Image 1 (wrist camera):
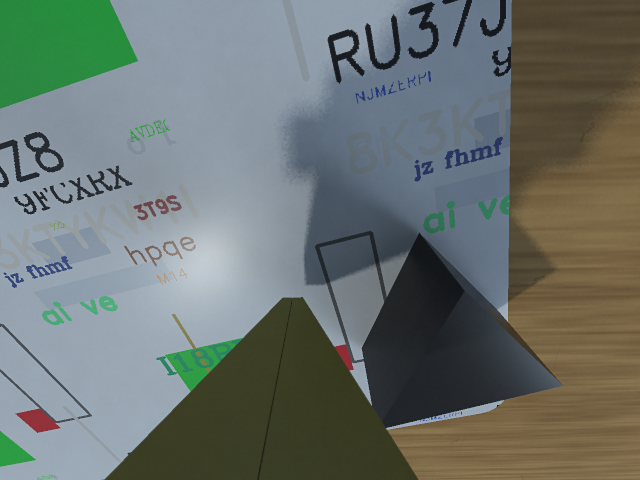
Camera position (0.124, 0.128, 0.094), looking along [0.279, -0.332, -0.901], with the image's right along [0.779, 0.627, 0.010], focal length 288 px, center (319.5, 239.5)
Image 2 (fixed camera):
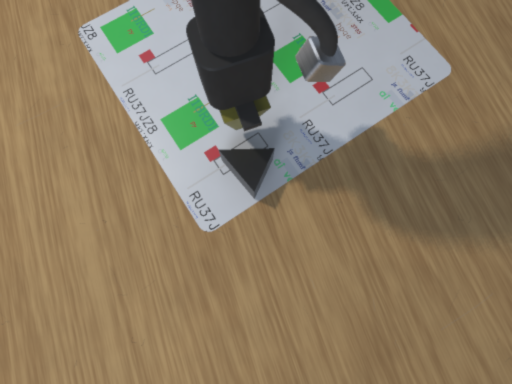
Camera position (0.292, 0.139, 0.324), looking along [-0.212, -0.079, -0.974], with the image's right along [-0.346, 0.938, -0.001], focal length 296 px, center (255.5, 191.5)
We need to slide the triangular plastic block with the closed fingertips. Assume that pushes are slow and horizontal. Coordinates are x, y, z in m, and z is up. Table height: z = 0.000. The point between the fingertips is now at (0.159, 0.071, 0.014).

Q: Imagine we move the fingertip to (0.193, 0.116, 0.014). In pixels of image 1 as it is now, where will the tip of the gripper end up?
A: (457, 277)

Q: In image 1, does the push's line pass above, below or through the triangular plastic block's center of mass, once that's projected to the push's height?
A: Above it

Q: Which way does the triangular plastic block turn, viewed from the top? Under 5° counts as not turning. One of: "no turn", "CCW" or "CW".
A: CW
